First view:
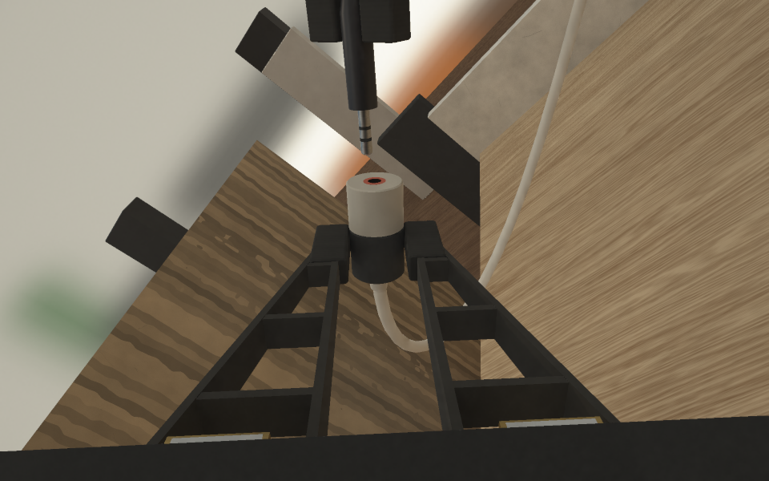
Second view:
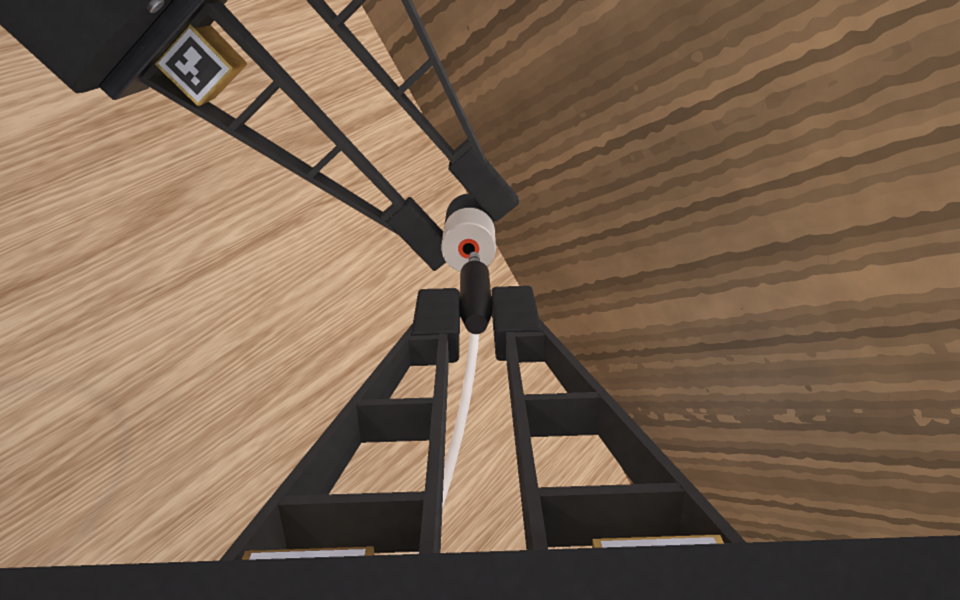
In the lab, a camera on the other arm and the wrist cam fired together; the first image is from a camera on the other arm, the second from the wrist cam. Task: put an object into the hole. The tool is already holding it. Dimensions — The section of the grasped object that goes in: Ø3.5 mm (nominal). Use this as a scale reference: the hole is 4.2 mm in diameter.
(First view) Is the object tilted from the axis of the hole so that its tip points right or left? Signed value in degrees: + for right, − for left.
2
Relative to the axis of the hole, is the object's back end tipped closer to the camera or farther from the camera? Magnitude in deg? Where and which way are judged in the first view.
Closer, 1 deg
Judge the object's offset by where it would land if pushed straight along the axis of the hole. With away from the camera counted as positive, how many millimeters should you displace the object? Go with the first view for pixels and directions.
-1 mm
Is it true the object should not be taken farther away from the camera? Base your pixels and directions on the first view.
Yes
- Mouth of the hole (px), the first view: [374, 180]
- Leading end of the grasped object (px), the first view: [367, 154]
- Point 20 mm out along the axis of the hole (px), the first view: [371, 115]
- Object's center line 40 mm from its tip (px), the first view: [355, 9]
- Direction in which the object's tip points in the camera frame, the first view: [0.06, 0.89, 0.45]
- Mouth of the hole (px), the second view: [468, 248]
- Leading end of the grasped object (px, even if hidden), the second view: [474, 256]
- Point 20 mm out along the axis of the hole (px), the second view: [467, 274]
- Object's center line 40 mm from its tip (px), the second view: [475, 313]
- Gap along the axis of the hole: 8 mm
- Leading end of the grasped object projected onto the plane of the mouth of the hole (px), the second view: [474, 246]
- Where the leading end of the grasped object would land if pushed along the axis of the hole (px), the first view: [368, 180]
